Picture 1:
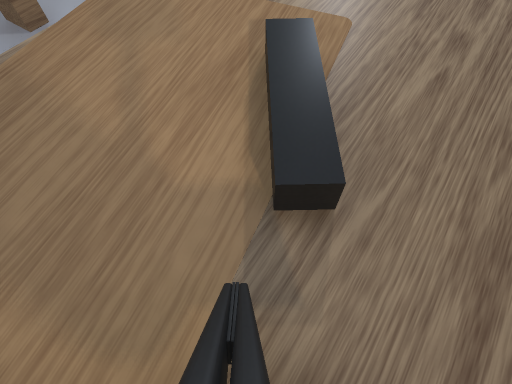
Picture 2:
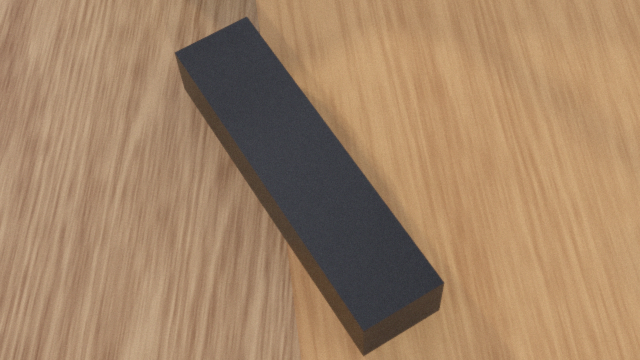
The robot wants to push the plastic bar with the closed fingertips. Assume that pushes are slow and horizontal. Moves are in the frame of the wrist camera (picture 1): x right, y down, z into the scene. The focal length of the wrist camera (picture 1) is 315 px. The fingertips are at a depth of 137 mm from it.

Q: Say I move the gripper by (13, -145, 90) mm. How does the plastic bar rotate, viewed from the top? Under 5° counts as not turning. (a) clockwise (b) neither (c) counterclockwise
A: b

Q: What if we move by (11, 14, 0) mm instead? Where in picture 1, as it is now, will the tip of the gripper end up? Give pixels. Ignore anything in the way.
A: (260, 324)

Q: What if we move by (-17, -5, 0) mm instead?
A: (197, 279)
